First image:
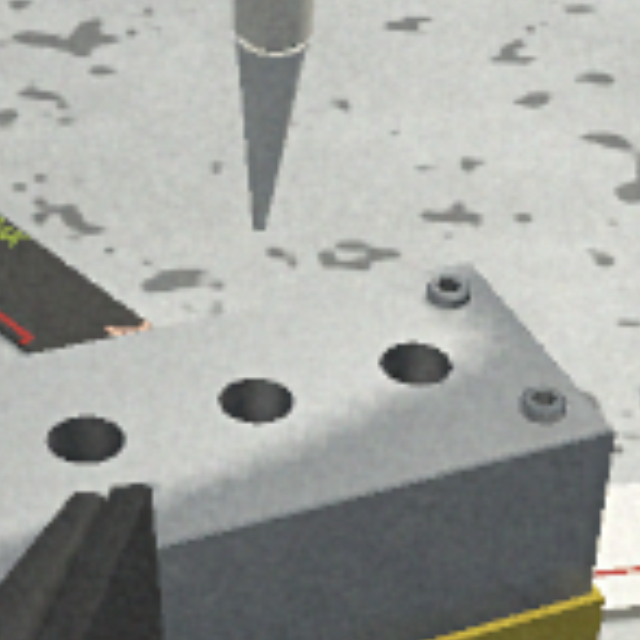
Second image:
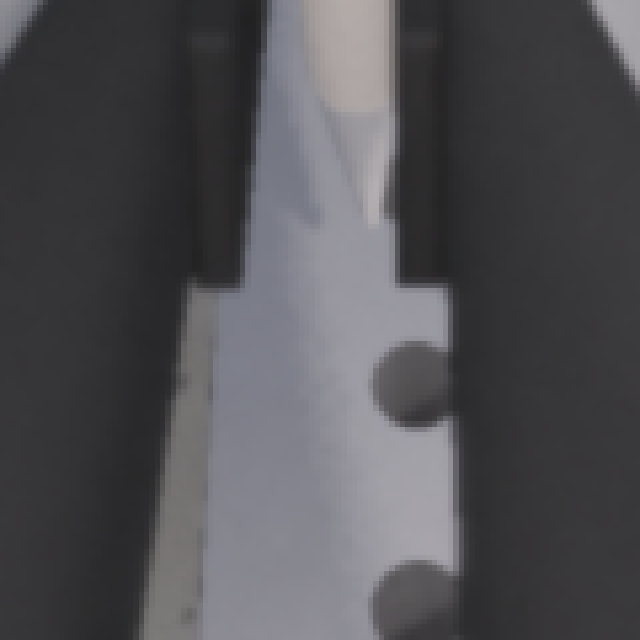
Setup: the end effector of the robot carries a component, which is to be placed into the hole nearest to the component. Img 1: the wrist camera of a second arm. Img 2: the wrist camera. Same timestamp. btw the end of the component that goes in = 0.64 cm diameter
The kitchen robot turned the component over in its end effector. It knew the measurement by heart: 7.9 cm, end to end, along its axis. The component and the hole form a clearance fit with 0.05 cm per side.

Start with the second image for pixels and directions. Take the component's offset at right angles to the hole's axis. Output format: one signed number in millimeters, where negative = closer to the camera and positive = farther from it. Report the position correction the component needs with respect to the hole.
-2
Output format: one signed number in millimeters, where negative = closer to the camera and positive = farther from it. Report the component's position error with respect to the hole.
2
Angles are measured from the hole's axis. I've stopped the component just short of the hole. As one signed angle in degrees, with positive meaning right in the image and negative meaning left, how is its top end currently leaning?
-2°
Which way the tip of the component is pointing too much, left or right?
It points too much to the right.
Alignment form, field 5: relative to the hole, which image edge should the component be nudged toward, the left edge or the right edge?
Right edge
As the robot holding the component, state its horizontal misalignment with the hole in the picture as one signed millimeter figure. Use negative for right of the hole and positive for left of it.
+3 mm
